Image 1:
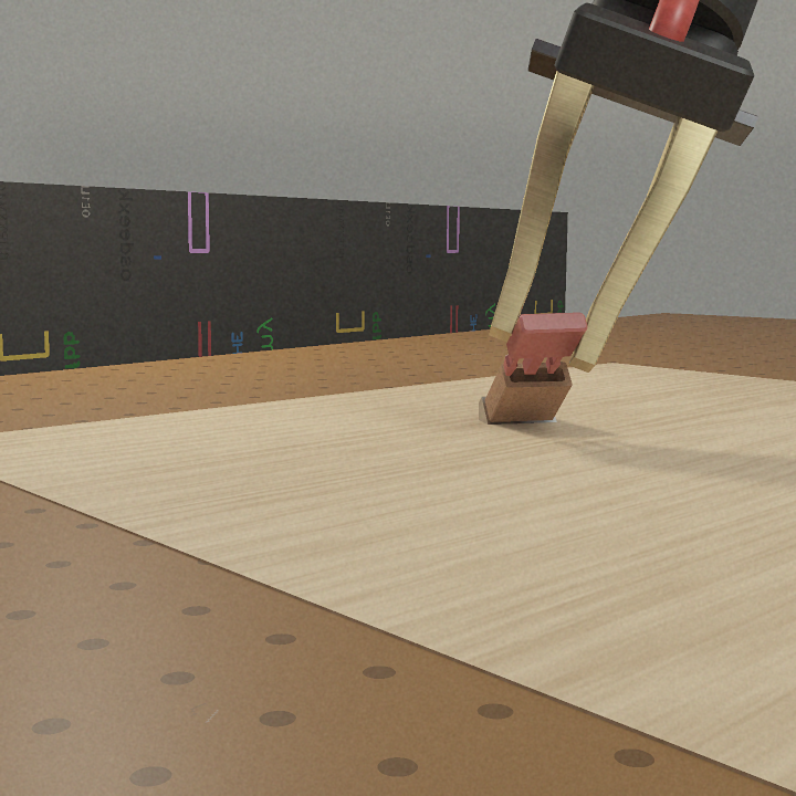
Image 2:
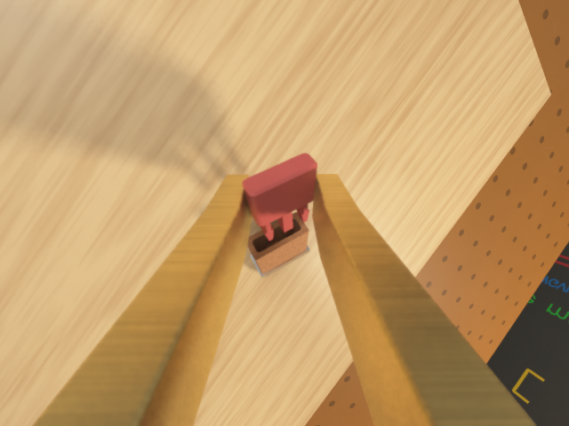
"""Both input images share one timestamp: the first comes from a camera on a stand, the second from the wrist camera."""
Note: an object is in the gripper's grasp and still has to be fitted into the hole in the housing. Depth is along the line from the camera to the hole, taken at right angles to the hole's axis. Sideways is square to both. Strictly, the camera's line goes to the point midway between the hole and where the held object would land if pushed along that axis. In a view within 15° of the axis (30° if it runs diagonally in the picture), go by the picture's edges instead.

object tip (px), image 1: (528, 368)
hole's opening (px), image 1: (536, 374)
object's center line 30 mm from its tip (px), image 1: (547, 333)
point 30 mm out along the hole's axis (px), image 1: (557, 334)
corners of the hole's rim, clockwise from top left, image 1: (507, 368), (561, 367), (565, 381), (510, 382)
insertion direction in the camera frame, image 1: [-0.18, 0.55, 0.82]
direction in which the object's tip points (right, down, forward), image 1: [-0.16, 0.46, 0.87]
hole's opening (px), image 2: (276, 235)
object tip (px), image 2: (285, 226)
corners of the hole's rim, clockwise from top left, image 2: (251, 241), (294, 217), (302, 229), (257, 253)
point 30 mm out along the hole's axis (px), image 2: (272, 207)
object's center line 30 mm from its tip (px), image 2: (281, 188)
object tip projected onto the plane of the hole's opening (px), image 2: (286, 230)
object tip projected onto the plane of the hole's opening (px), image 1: (525, 375)

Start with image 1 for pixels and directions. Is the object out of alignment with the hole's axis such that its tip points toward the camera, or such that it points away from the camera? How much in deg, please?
away, 6 degrees

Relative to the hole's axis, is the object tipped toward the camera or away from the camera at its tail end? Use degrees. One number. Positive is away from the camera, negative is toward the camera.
-6

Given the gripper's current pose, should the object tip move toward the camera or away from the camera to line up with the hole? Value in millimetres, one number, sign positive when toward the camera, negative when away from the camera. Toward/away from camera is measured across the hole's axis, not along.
-3.1

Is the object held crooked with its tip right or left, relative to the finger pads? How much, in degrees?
left, 3 degrees

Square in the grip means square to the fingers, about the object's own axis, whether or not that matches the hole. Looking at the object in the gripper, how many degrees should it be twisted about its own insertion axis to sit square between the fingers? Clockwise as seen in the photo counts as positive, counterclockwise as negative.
29°

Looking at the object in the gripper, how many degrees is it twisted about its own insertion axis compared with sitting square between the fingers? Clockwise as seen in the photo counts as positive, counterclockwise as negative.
-29°
